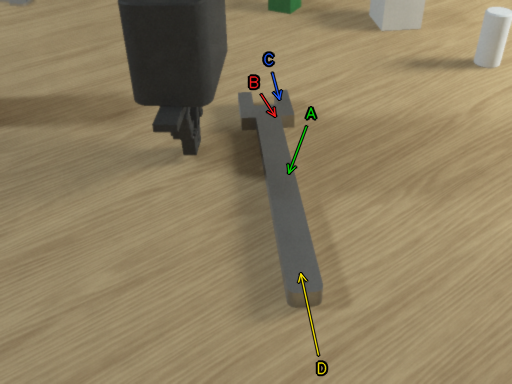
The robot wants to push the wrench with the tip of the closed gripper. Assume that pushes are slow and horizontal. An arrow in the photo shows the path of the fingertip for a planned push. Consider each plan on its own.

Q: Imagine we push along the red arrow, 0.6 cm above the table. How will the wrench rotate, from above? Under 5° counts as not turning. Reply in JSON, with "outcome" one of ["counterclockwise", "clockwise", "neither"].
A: {"outcome": "neither"}

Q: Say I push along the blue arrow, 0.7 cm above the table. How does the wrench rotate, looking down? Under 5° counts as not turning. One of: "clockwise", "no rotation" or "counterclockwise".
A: no rotation
